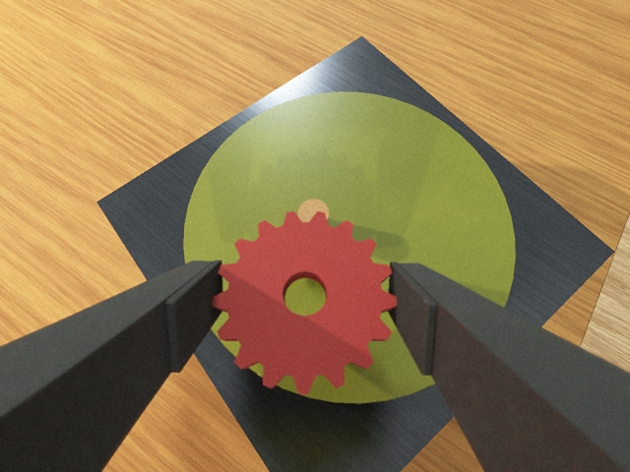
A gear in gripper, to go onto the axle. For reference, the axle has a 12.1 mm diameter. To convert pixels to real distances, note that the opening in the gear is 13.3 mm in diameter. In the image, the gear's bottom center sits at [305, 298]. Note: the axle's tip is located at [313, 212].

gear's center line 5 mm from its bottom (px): [305, 295]
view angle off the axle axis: 24°
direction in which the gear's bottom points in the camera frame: [0.00, 0.36, 0.93]
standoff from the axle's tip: 11 mm
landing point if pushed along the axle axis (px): [306, 302]
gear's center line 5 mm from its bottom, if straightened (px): [304, 295]
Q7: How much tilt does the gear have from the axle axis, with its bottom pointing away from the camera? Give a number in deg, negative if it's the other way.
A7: -2
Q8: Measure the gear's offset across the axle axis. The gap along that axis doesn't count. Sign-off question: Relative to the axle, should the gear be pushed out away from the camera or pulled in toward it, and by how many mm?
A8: Out away from the camera, 34 mm
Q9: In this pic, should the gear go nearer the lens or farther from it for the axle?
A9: Farther
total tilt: 2°
